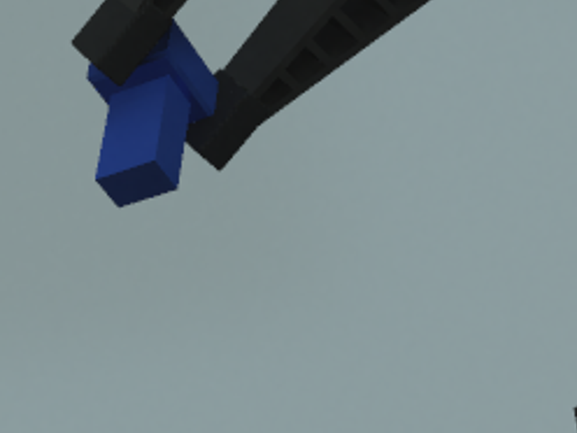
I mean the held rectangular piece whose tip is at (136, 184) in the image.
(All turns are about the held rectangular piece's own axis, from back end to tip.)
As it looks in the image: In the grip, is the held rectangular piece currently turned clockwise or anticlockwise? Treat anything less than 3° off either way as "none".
clockwise
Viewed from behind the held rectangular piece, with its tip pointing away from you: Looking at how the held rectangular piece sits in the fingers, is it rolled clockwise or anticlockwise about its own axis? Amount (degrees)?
anticlockwise, 13°
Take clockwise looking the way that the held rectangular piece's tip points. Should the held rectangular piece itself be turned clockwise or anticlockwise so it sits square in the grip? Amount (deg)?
clockwise, 13°
